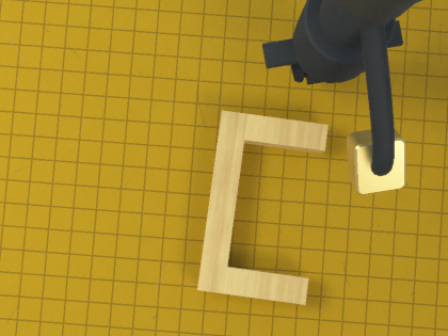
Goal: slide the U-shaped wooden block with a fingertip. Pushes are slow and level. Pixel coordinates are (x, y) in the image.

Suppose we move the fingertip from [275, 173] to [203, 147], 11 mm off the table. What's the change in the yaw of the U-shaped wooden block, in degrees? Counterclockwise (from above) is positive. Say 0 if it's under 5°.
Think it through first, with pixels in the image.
In the image, it goes mostly left.
The center of mass is at [247, 205].
The push's line passes above the center of mass.
Pushing left, above the center of mass, turns it counterclockwise.
Answer: 22
